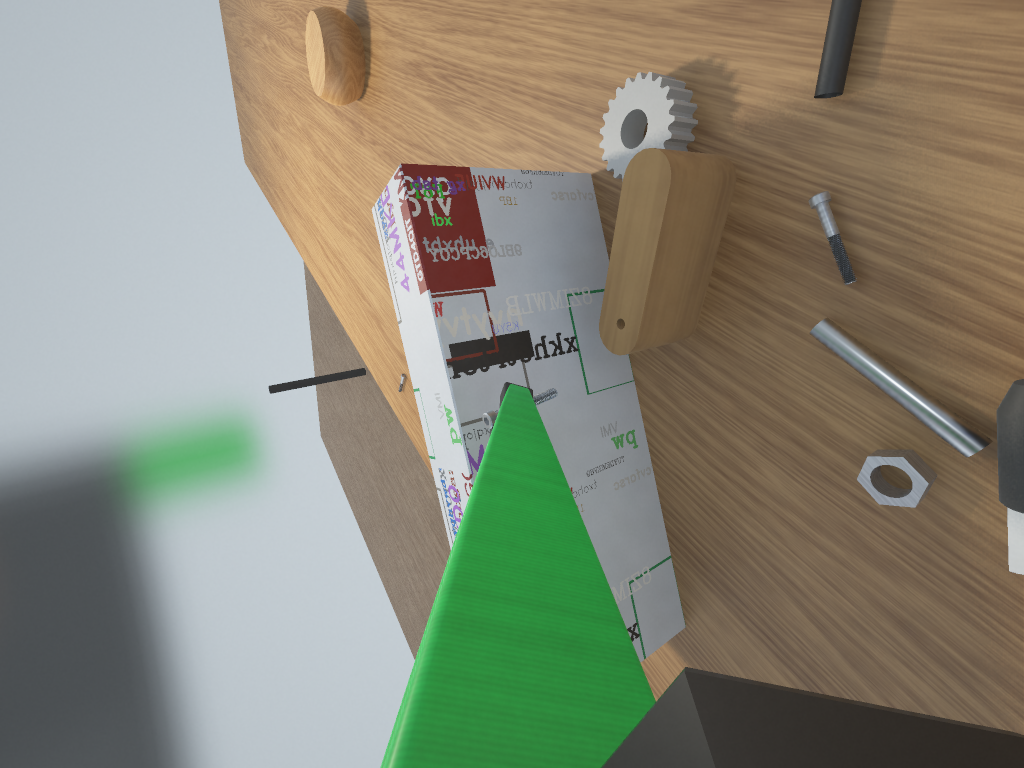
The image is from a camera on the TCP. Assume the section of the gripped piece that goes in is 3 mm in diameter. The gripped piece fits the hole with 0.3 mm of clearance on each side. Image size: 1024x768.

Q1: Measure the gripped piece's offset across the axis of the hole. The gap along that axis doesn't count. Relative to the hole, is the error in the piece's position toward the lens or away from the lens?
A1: Away from the lens

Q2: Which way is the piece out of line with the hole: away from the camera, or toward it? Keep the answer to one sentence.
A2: It is out of line away from the camera.

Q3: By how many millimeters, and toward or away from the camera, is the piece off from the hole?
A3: 4 mm away from the camera.

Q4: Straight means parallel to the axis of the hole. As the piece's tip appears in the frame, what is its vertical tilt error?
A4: Tip tilted up

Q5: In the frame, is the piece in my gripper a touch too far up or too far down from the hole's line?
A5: down
